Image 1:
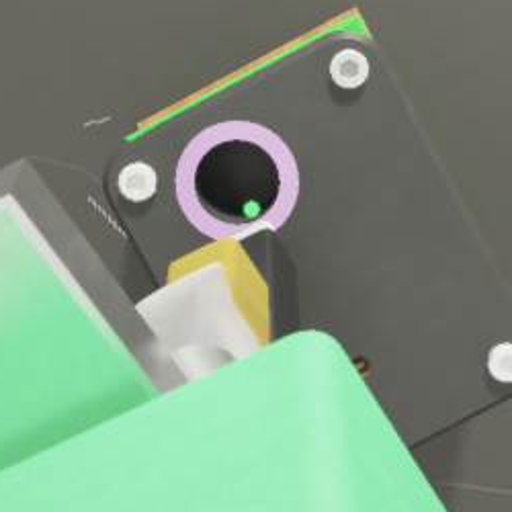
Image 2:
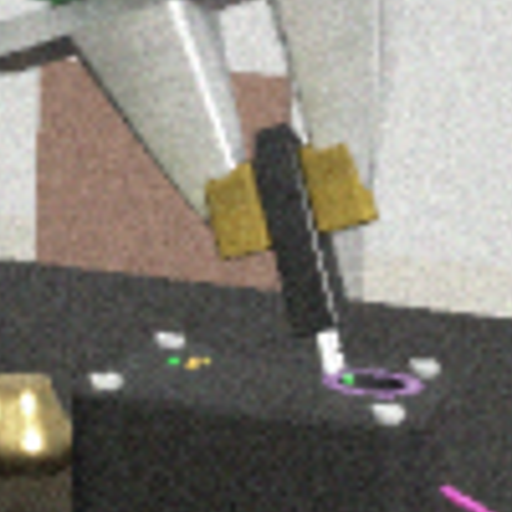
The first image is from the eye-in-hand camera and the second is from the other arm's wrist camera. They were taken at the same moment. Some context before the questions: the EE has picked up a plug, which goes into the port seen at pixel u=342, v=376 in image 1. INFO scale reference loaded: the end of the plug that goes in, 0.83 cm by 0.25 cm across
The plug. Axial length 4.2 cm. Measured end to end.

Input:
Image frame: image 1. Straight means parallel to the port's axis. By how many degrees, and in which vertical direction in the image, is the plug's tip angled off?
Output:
20.2° up

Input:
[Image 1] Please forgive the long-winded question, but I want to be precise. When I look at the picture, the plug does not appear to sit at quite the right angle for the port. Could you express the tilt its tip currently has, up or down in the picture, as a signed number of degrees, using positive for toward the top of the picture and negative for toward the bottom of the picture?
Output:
+20.2°

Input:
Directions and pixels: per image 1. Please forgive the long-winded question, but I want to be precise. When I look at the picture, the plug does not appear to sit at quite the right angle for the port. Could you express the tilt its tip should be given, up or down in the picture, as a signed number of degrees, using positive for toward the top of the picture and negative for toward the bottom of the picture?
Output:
-20.2°

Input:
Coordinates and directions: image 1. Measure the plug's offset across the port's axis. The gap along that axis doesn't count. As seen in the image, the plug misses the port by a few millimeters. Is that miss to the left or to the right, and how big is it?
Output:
To the left, 13.5 mm

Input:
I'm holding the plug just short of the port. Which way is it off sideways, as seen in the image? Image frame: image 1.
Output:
Left.

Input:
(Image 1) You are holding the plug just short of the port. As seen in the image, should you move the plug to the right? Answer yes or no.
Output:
Yes

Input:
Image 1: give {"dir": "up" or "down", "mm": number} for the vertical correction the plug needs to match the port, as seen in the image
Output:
{"dir": "down", "mm": 20.1}

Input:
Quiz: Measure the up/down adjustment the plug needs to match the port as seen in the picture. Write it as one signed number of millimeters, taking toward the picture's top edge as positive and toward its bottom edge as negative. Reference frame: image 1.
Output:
-20.1 mm

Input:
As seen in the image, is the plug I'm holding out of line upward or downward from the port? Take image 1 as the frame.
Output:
upward
